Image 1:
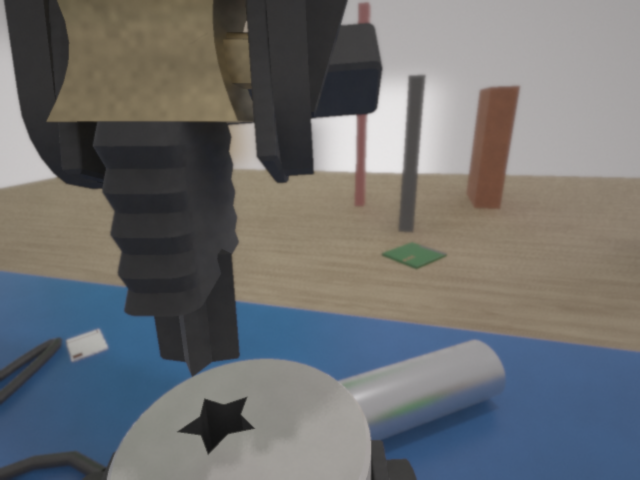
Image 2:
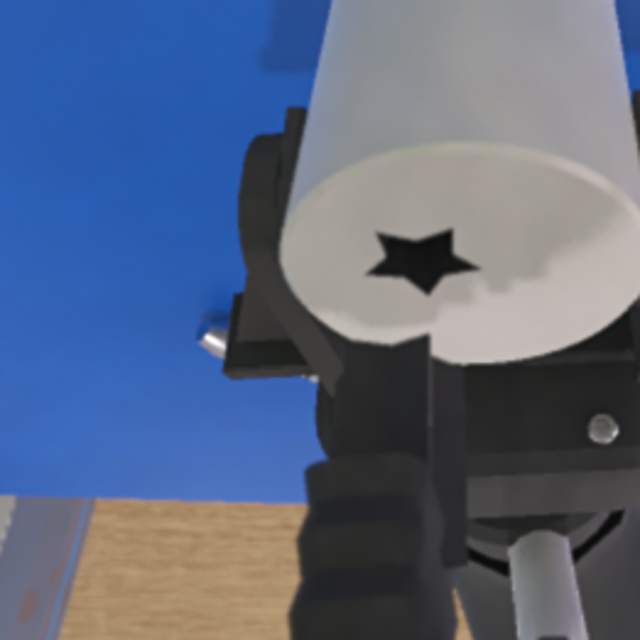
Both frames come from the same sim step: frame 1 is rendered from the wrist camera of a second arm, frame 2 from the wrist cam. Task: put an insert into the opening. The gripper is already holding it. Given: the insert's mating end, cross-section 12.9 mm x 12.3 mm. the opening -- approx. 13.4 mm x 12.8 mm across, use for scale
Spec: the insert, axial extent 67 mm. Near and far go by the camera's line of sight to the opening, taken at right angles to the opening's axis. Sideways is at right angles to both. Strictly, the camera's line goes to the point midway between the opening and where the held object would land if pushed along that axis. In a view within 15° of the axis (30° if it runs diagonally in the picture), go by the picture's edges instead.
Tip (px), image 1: [204, 351]
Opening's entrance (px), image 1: [218, 420]
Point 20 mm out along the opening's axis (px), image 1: [204, 318]
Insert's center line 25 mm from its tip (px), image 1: [187, 205]
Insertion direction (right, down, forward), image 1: [0.04, 0.96, 0.29]
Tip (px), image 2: [397, 362]
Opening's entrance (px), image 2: [420, 261]
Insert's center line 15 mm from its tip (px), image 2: [390, 523]
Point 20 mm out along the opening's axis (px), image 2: [408, 438]
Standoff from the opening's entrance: 12.9 mm
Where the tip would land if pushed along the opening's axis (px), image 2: [406, 253]
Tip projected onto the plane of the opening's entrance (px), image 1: [213, 414]
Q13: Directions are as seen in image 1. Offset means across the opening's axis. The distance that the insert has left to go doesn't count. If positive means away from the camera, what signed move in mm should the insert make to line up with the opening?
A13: -1.9 mm
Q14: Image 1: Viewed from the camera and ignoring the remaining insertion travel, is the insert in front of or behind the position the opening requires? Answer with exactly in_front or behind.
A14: behind
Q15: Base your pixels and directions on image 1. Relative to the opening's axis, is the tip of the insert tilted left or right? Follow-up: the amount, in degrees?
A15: 2 degrees left
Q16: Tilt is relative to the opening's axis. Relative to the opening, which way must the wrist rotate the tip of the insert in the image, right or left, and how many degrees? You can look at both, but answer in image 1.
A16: Right, 2 degrees
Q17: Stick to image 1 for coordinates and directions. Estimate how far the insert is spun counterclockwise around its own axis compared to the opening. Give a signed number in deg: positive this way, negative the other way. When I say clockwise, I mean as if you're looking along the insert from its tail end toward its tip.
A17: 0
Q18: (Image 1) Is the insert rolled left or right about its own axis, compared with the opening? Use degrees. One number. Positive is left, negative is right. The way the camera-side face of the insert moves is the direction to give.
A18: 0
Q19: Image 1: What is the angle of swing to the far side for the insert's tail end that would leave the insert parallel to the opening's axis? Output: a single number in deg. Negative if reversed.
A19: 2
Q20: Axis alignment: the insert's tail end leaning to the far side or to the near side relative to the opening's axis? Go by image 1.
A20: Near side
